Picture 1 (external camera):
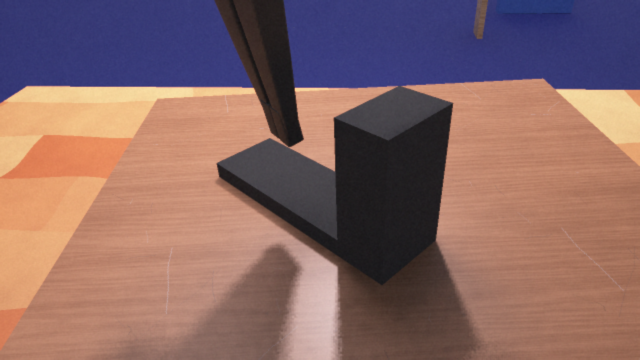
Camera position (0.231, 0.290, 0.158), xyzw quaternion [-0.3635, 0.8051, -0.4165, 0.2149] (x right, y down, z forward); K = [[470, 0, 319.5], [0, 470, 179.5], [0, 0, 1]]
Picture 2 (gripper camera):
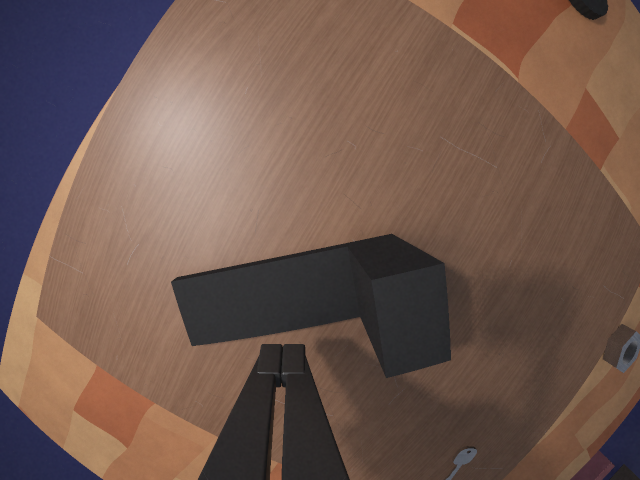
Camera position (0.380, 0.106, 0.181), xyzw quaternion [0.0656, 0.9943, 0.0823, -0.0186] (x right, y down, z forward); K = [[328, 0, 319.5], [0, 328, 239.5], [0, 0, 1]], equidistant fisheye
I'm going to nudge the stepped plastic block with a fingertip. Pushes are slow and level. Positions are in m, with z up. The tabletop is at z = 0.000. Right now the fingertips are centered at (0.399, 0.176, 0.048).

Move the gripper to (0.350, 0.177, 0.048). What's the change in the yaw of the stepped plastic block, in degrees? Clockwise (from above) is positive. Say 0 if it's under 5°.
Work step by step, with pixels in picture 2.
The push goes from (283, 350) to (389, 337).
In picture 2, it goes mostly right.
The center of mass is at (343, 295). Projected to the push's height, it's at (349, 311).
The push's line passes below the center of mass.
Pushing right, below the center of mass, turns it counterclockwise.
Answer: -22
